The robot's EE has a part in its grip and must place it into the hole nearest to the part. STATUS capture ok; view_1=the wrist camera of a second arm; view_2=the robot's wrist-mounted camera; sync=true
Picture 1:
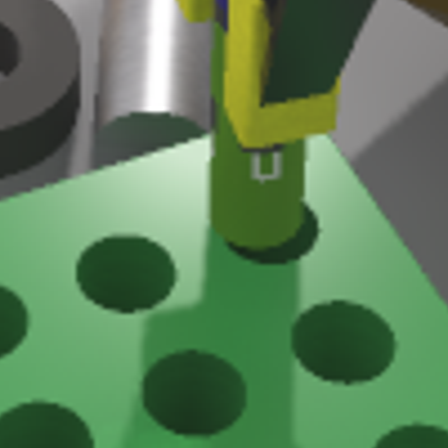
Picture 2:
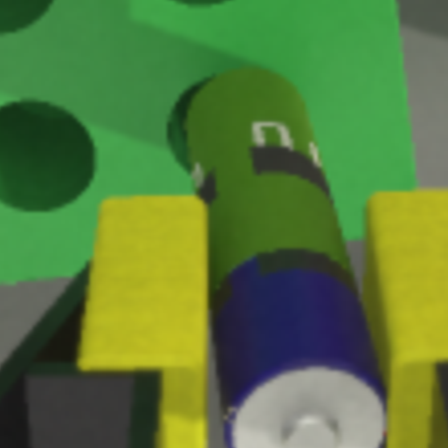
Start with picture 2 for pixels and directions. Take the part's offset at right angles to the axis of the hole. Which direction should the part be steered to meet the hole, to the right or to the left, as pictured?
It should be steered to the left.

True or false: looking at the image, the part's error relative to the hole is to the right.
True

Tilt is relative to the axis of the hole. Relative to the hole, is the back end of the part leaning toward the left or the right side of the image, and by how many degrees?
Toward the right side, 4.2 degrees

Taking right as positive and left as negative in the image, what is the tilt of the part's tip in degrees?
-4.2°

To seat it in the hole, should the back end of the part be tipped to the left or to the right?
left

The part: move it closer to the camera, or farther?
Farther
